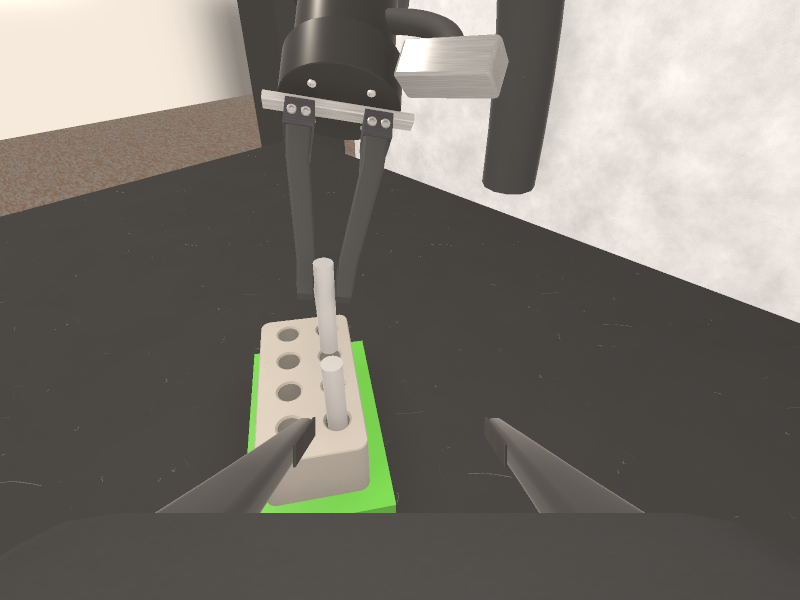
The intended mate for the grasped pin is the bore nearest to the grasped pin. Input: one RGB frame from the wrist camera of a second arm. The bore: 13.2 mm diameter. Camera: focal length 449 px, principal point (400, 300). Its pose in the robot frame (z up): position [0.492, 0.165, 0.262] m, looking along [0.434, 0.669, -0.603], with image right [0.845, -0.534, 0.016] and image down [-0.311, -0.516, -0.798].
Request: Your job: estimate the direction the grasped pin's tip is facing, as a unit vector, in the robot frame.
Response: [-0.03, 0.00, -1.00]
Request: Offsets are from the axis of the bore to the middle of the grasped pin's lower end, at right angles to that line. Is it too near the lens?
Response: Yes
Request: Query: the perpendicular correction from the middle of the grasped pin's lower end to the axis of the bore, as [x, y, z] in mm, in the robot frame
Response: [1.0, 2.5, 0.0]
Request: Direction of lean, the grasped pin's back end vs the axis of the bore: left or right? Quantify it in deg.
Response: right, 2 degrees
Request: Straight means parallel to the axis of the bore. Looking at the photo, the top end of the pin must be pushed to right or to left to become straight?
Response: left
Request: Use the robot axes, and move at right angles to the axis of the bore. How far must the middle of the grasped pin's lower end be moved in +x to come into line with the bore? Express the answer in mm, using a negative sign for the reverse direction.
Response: 1
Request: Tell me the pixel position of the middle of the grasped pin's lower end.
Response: (329, 347)
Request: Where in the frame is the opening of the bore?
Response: (329, 355)
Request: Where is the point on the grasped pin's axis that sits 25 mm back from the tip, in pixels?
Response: (326, 316)
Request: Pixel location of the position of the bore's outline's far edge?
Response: (329, 348)
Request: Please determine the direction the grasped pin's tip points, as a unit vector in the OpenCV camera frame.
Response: [-0.04, 0.80, 0.59]
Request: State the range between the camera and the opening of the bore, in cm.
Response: 28.9 cm
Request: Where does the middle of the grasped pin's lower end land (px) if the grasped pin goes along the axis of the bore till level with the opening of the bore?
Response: (330, 358)
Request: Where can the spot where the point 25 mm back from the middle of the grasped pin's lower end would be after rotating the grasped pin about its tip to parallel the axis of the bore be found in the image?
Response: (325, 316)
